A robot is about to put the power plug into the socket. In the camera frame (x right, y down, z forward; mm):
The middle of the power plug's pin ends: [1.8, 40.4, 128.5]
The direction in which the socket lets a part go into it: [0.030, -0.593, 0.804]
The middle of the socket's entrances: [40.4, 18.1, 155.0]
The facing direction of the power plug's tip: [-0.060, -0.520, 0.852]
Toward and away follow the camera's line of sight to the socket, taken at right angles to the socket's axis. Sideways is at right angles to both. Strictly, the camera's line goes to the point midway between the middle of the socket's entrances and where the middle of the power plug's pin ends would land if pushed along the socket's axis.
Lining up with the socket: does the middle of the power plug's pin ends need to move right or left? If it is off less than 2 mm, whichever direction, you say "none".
Right
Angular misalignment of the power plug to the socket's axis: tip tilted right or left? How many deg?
6° left
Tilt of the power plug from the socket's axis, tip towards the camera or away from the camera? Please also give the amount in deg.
4° away
